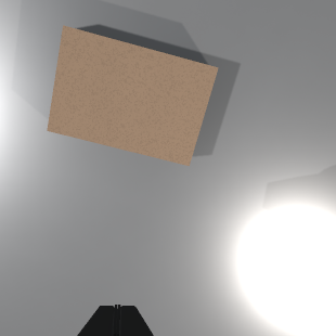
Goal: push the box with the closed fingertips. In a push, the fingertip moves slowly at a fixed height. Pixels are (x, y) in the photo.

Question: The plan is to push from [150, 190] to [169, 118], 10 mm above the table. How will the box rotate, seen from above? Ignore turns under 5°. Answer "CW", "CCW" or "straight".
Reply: CCW
